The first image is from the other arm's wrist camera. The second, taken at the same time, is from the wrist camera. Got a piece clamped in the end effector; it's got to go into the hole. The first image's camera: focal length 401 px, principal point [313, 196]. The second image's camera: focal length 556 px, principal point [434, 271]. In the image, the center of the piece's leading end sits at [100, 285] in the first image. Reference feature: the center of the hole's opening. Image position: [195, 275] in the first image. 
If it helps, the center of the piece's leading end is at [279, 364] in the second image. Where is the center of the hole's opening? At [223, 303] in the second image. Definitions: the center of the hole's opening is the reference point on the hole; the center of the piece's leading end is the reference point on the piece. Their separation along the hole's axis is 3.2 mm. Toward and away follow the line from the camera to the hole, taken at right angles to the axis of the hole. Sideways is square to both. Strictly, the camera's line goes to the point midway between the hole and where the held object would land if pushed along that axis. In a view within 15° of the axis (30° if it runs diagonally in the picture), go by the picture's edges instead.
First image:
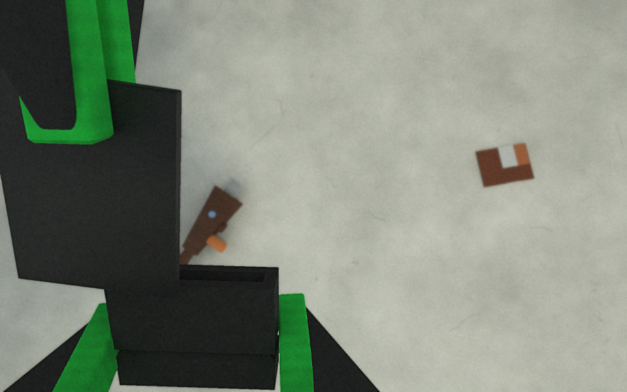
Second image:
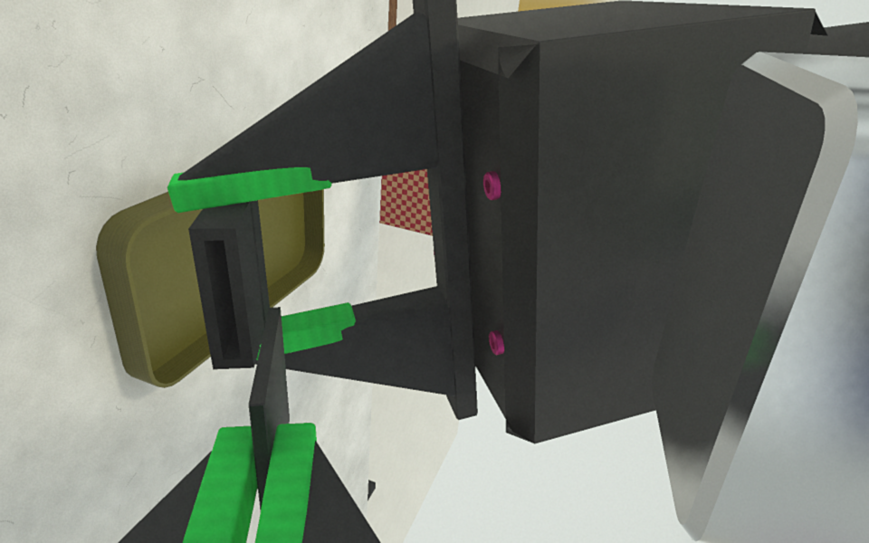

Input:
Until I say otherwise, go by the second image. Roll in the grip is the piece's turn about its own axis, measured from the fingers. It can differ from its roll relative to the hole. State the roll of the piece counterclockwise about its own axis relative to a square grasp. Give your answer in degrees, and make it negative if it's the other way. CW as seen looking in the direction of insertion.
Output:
0

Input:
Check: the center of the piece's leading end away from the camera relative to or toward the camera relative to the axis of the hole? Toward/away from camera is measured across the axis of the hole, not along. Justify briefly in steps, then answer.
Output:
The second image: leading end at [279, 364], hole at [223, 303]
The first image: leading end at [100, 285], hole at [195, 275]
Let g be the gap along the axis, d the offset away from the second image's camera, and s the offset to the right in the second image
s ≈ 13.0 mm
In the second image it looks 7.2 mm out along the axis: 0.54 g + 0.84 d - 0.09 s = 7.2
In the first image it looks 0.3 mm out along the axis: 0.87 g + 0.31 d - 0.38 s = 0.3
Solving: g = 3.2 mm, d = 7.9 mm
So: Away

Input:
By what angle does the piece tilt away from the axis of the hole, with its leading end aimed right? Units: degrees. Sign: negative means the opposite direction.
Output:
-1

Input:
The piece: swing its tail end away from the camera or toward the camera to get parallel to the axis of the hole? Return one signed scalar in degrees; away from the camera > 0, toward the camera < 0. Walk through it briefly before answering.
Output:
Leading end at [279, 364]
30 mm back along its center line: [265, 469]
If it were straight, that would be at [253, 489]
The difference has a component of 20.8 px toward the camera
At about 5.26 px/mm, that's 20.8 / 5.26 = 4.0 mm
Its tail end leans asin(4.0 / 30) = 8° that way, so its leading end points away from the camera
So: 8

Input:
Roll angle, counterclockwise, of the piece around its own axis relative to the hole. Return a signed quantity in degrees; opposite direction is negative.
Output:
0
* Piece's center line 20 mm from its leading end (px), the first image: [91, 166]
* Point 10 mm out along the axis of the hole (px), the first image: [191, 224]
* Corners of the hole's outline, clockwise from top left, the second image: [203, 240], [223, 240], [241, 359], [223, 359]
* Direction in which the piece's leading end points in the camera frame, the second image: [-0.19, -0.34, 0.92]
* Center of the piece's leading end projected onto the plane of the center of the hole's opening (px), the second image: [281, 354]
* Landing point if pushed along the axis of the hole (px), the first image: [103, 303]

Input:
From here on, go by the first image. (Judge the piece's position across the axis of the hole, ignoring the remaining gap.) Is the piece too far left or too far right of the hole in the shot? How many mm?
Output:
Left, 14.8 mm

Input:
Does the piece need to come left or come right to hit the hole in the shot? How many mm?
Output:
Right, 14.8 mm

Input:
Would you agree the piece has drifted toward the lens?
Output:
Yes

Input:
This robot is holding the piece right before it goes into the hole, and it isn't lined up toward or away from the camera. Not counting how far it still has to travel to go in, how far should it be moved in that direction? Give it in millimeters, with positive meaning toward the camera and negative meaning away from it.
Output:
-3.6 mm
